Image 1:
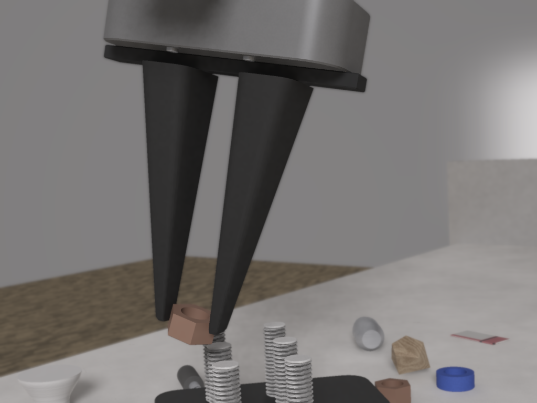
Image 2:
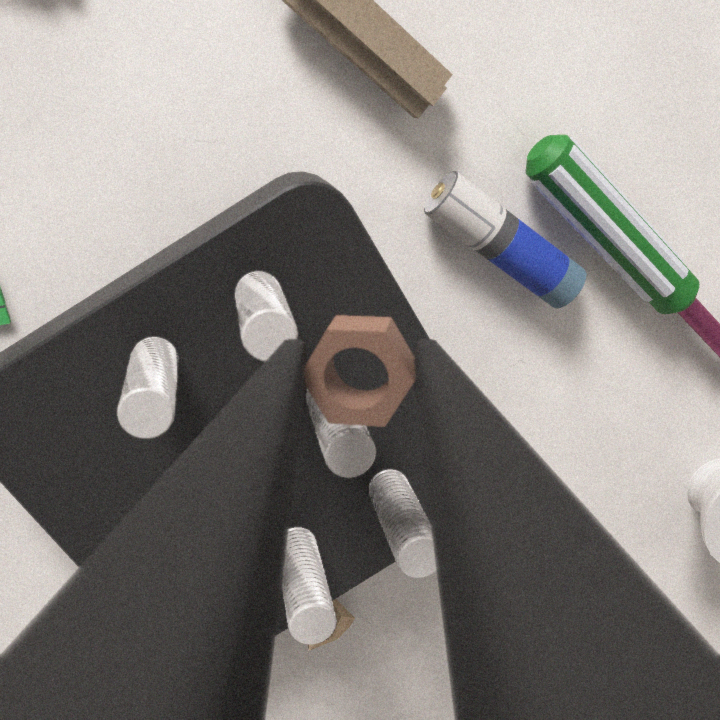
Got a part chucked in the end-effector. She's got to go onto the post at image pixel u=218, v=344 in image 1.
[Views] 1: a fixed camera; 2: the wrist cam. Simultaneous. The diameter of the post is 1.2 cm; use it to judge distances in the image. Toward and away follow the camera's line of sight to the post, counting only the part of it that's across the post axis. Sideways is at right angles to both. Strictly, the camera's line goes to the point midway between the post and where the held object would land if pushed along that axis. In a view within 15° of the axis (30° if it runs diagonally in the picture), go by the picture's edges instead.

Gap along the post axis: 10.8 mm
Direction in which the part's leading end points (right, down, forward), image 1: [-0.26, 0.94, 0.20]
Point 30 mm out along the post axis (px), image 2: x=378, y=524
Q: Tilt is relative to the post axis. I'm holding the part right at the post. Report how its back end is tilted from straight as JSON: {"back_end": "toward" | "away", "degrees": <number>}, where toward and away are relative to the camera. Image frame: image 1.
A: {"back_end": "toward", "degrees": 10}
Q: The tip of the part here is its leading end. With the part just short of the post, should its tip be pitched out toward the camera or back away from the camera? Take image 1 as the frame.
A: Out toward the camera
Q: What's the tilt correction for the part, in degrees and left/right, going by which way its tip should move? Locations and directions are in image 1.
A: 17° right
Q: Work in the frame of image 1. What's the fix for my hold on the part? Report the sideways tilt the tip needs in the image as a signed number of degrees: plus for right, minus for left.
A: 17°
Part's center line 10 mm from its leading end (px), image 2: x=356, y=378
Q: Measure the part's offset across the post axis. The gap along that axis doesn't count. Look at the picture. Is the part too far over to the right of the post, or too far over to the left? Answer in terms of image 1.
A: left
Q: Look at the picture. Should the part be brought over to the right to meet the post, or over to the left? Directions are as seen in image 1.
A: right
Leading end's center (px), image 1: x=189, y=334
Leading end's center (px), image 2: x=364, y=361
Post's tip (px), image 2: x=350, y=455
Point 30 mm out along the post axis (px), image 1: x=215, y=280
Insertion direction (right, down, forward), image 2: [-0.19, -0.33, 0.93]
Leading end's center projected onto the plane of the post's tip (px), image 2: x=354, y=345
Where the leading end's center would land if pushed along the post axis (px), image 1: x=190, y=359
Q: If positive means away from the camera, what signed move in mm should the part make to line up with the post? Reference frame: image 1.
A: +22.9 mm
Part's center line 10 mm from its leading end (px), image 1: x=195, y=313
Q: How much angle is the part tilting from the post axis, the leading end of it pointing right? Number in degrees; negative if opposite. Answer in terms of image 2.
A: 18
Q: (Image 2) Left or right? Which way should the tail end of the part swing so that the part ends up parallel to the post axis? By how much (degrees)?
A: Right, 18 degrees
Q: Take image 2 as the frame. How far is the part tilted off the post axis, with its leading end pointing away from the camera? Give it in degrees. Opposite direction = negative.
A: 8
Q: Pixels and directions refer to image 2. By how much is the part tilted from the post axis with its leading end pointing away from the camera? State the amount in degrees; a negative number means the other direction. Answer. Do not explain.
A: 8
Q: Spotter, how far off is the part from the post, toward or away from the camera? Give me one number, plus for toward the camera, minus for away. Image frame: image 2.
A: +23.8 mm
